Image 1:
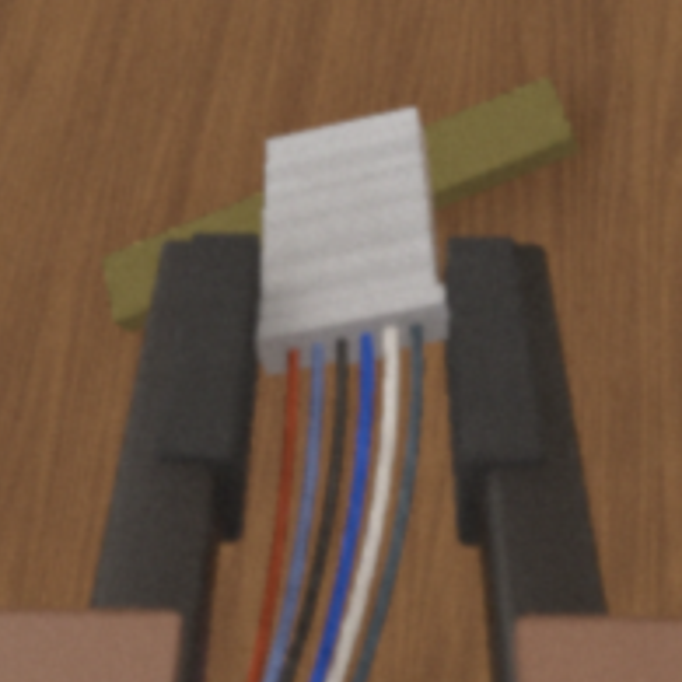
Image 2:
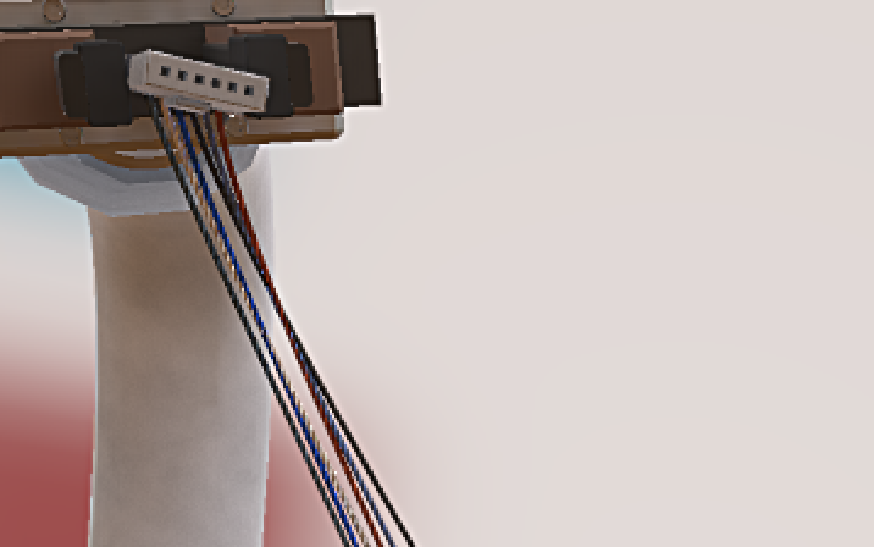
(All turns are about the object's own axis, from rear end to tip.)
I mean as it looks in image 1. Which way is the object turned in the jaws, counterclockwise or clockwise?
Counterclockwise
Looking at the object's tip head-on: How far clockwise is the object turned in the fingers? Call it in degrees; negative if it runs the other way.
15
